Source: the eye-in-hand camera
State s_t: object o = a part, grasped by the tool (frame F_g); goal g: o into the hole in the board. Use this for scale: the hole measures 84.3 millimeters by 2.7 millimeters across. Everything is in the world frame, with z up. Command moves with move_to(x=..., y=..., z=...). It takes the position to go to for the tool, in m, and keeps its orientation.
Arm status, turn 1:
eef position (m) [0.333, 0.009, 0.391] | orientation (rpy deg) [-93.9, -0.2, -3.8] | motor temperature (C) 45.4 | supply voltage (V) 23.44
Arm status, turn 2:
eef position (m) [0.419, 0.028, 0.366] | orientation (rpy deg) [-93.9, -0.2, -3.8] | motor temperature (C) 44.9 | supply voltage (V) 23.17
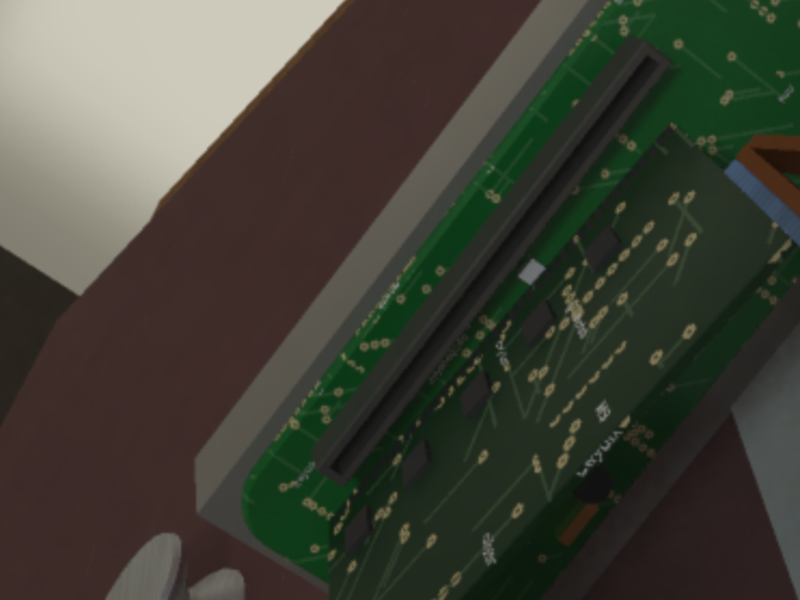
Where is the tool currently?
[0.419, 0.028, 0.366]
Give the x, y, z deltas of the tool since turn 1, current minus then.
[0.086, 0.019, -0.025]
